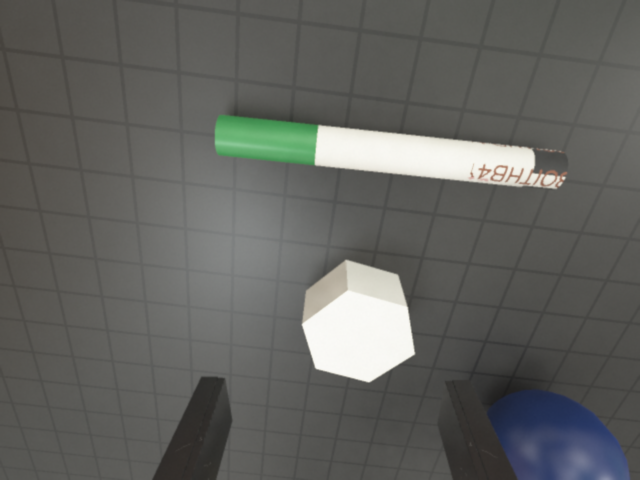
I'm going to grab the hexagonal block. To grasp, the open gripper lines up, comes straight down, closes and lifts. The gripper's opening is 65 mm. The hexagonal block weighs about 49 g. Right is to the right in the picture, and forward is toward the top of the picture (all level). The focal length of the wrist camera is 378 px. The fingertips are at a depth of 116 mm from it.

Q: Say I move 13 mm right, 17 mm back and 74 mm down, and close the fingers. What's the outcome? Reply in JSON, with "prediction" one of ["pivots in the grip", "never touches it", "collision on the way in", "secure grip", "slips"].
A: {"prediction": "secure grip"}

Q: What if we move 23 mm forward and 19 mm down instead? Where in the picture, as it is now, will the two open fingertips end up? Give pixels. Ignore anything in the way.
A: (235, 303) and (435, 305)

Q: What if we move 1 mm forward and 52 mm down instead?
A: (259, 299) and (409, 300)
